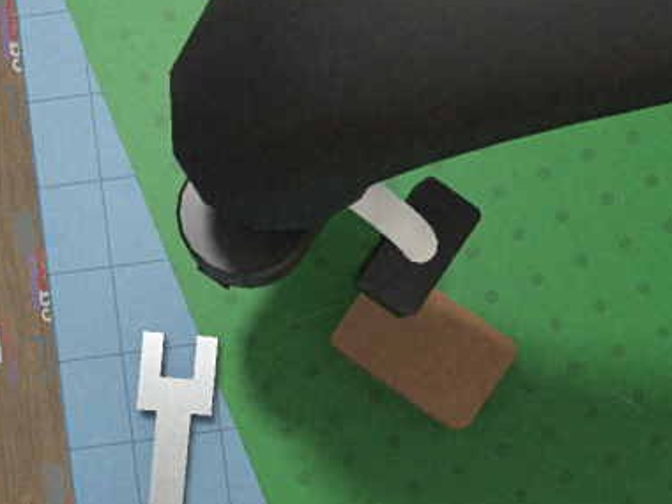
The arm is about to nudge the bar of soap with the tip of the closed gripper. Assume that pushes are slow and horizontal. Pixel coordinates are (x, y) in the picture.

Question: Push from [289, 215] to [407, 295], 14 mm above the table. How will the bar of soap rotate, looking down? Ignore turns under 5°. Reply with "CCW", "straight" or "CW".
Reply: CW
